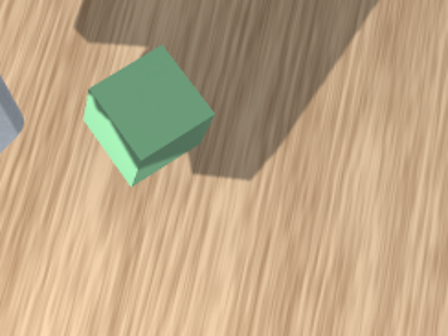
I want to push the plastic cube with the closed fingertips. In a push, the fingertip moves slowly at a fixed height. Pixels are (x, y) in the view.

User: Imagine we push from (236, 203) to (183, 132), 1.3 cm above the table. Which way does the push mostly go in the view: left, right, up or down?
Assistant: up

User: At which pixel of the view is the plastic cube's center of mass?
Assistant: (146, 117)

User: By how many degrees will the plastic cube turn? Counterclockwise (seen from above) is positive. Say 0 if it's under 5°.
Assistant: 15
